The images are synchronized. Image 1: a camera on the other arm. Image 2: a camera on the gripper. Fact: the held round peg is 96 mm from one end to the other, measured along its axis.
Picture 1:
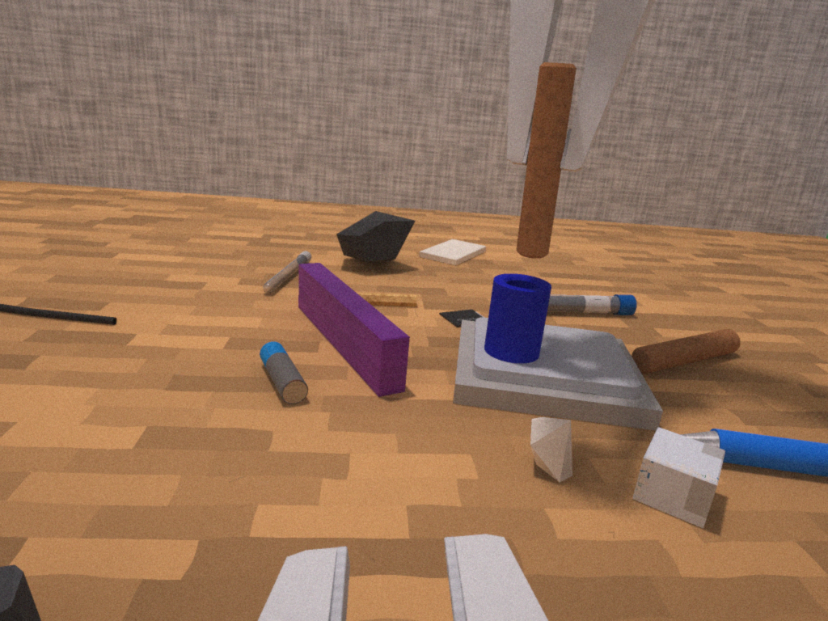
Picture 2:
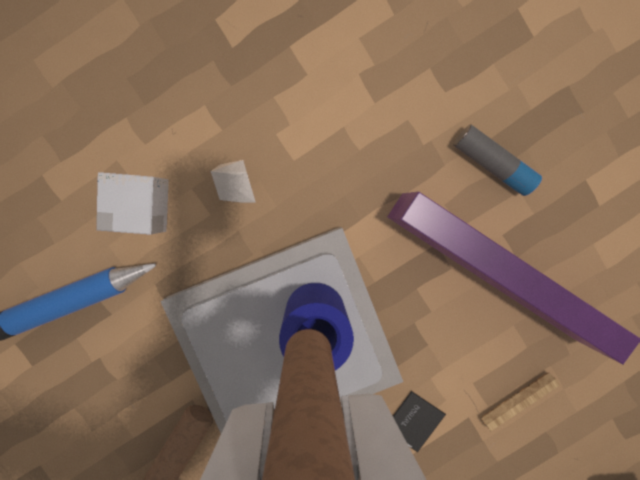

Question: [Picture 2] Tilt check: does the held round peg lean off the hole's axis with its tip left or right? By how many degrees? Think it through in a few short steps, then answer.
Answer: Tip at x=308, y=350
50 mm back along its center line: x=308, y=416
If it were straight, that would be at x=306, y=426
The difference has a component of 1.6 px right
At about 3.93 px/mm, that's 1.6 / 3.93 = 0.4 mm
Its rear end leans asin(0.4 / 50) = 0° that way
Final answer: 0 degrees

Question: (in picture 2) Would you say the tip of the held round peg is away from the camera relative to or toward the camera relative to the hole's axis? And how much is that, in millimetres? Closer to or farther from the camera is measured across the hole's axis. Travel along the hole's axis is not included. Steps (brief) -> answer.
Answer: Picture 2: tip at x=308, y=350, hole at x=316, y=339
Picture 1: tip at x=531, y=254, hole at x=522, y=282
Let g be the gap along the axis, d the offset away from picture 2's camera, and s the offset to the right in picture 2
s ≈ -3.4 mm
In picture 2 it looks 3.9 mm out along the axis: 0.35 g + 0.94 d + 0.03 s = 3.9
In picture 1 it looks 15.8 mm out along the axis: 0.96 g + 0.28 d + 0.08 s = 15.8
Solving: g = 17.4 mm, d = -2.2 mm
Final answer: toward, 2.2 mm
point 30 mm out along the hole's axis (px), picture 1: x=530, y=230
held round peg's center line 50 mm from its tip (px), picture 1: x=544, y=161
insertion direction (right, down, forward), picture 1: [-0.08, 0.93, 0.35]
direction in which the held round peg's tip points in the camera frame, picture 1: [-0.05, 0.92, 0.39]
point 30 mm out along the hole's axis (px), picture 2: x=317, y=370
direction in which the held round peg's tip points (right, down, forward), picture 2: [-0.03, -0.04, 1.00]
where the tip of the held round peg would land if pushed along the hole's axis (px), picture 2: x=308, y=335
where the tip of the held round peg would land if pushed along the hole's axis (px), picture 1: x=527, y=284

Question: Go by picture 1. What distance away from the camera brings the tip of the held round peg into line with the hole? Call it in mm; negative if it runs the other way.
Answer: +3.1

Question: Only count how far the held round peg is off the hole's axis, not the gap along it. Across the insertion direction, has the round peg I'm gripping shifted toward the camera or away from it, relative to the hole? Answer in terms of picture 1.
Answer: It has shifted toward the camera.
